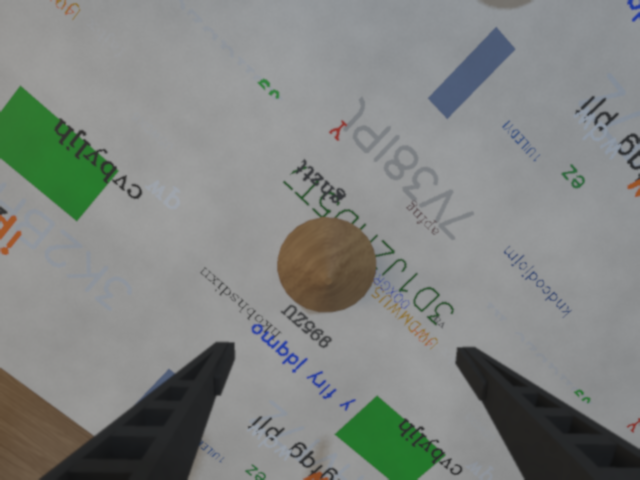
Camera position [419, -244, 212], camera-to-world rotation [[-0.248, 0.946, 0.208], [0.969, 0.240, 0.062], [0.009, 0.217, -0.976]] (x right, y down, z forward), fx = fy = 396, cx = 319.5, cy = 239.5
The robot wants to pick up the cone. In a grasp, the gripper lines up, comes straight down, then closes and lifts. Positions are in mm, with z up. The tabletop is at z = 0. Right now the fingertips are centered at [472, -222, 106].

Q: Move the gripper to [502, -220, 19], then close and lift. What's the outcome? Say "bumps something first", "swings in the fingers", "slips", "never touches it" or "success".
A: never touches it
